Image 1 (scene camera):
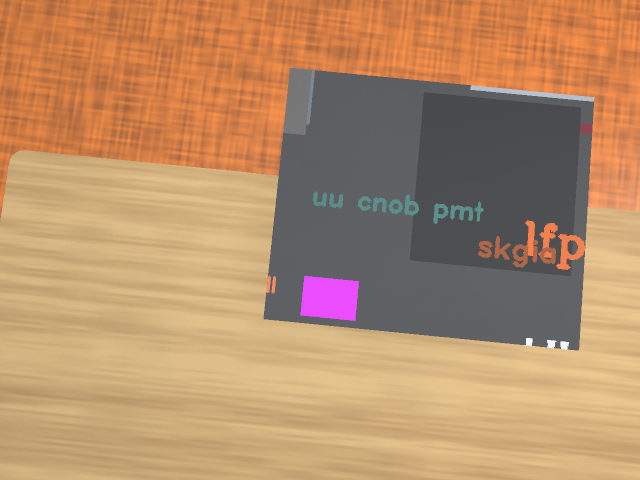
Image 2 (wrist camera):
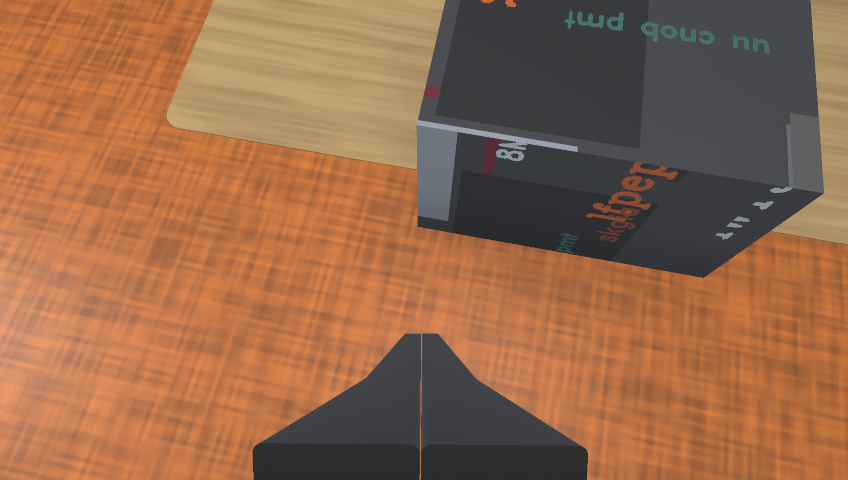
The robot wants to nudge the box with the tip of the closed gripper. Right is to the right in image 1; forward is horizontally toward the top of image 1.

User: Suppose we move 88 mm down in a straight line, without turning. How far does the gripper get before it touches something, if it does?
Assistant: About 76 mm
